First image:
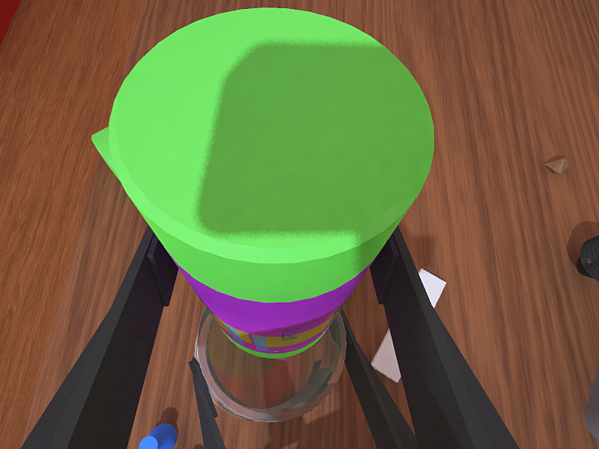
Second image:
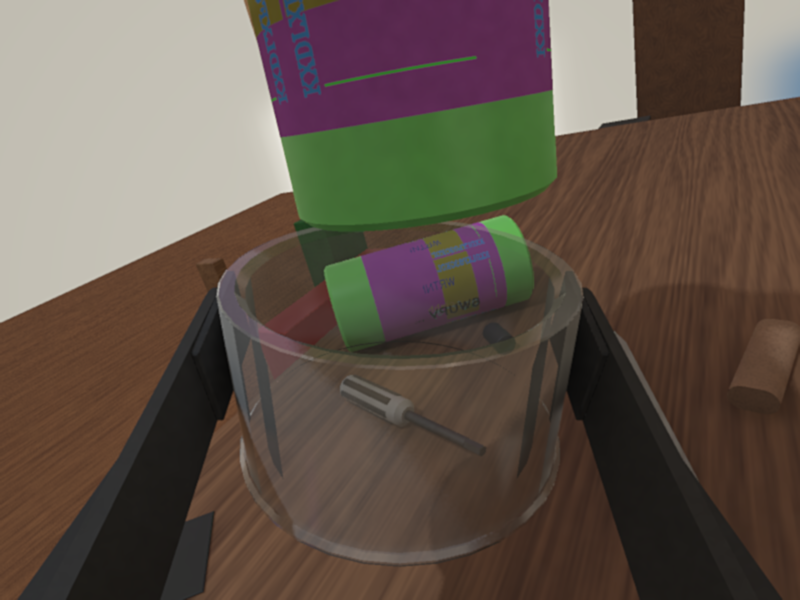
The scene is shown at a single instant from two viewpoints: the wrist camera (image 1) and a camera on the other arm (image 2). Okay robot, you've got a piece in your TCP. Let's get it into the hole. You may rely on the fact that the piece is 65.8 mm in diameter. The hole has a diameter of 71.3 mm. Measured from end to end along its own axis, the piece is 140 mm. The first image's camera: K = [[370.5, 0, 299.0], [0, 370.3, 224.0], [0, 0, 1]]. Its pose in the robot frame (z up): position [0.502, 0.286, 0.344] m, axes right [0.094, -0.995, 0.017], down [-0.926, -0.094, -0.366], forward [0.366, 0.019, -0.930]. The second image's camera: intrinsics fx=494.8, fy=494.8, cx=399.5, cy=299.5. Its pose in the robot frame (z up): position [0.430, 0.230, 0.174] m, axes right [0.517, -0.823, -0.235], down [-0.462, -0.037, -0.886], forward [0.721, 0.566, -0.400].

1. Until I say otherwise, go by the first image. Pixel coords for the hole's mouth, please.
(275, 336)
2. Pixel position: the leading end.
(275, 294)
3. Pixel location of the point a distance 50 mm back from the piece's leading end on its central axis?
(275, 262)
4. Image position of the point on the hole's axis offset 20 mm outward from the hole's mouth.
(282, 330)
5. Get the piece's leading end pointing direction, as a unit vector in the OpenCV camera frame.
[-0.06, 0.44, 0.90]
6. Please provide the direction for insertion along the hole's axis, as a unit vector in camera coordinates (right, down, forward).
[-0.24, 0.42, 0.87]
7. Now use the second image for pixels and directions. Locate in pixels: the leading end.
(425, 198)
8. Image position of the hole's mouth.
(399, 269)
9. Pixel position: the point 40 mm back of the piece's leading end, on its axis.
(401, 27)
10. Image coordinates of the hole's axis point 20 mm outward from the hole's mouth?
(399, 184)
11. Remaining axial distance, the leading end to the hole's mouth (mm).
12.0 mm
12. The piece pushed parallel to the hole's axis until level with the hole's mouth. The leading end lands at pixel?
(424, 242)
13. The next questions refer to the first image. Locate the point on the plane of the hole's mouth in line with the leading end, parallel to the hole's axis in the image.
(271, 300)
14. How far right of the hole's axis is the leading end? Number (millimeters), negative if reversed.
-2.7
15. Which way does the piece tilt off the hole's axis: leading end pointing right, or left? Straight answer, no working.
Right
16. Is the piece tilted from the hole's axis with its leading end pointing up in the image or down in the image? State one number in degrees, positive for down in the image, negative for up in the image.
0.3
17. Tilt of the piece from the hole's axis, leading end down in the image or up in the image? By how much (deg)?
Down, 0.3°
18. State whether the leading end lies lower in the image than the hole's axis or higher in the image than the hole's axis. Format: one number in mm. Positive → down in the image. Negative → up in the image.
-20.0
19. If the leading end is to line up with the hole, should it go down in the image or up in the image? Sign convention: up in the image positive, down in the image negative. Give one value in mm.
-20.0
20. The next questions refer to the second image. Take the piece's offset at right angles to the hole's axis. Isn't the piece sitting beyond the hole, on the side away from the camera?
Yes
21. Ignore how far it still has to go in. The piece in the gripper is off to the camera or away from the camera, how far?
Away from the camera, 19.2 mm.
